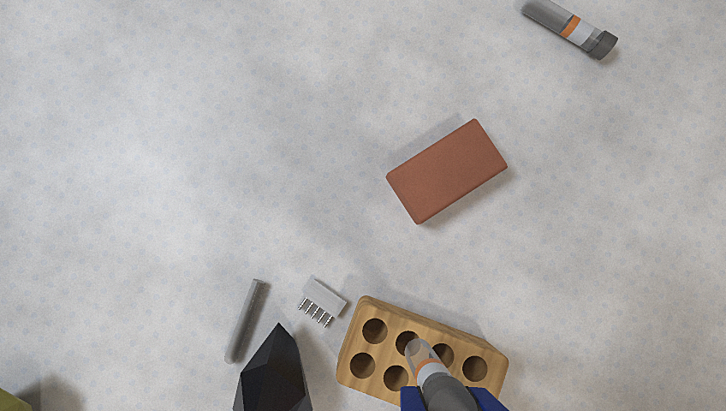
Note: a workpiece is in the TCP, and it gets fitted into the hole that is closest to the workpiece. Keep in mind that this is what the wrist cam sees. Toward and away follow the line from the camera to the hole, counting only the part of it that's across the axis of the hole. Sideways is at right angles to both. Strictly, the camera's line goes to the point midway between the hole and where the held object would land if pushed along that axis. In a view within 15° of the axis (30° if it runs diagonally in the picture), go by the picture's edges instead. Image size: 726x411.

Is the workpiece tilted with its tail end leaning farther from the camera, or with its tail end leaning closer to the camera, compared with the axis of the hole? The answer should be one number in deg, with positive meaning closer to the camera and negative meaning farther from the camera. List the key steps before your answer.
Tip at (417, 351)
50 mm back along its center line: (441, 392)
If it were straight, that would be at (441, 394)
The difference has a component of 2.1 px closer to the camera
At about 2.75 px/mm, that's 2.1 / 2.75 = 0.8 mm
Its tail end leans asin(0.8 / 50) = 1° that way, so its tip points farther from the camera
=> 1
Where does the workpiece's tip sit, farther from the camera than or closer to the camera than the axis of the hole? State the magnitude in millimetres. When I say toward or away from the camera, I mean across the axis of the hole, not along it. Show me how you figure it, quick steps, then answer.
Tip at (417, 351), hole at (408, 343)
Gap along the axis ≈ 26.1 mm
Pushed straight in, it lands at (410, 337)
Its miss has a component of 4.5 px closer to the camera
Scale that way ≈ 1.75 px/mm
Offset = 4.5 / 1.75 = 2.6 mm
=> Closer, 2.6 mm
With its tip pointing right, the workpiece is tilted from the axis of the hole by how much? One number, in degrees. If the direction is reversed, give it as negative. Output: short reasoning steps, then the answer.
Tip at (417, 351)
50 mm back along its center line: (441, 392)
If it were straight, that would be at (441, 394)
The difference has a component of 1.1 px right
At about 2.67 px/mm, that's 1.1 / 2.67 = 0.4 mm
Its tail end leans asin(0.4 / 50) = 0° that way
=> 0
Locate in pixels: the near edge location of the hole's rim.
(402, 332)
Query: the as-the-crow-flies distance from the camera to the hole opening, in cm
22.8 cm
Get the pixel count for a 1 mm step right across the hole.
1.7
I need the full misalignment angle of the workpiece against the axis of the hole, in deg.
1°
